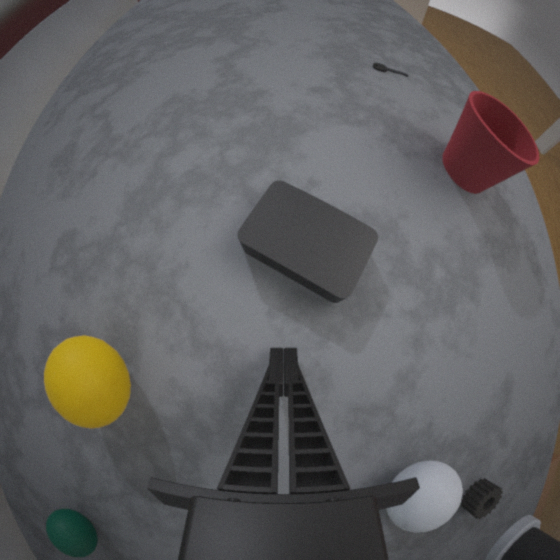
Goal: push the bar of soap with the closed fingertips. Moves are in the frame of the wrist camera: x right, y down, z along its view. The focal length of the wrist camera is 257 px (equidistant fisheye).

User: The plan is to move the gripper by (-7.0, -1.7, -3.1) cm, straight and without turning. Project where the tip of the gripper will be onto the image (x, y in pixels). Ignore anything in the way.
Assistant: (160, 335)

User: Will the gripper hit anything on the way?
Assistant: No

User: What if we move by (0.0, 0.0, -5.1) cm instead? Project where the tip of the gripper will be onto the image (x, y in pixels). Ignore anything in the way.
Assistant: (285, 385)
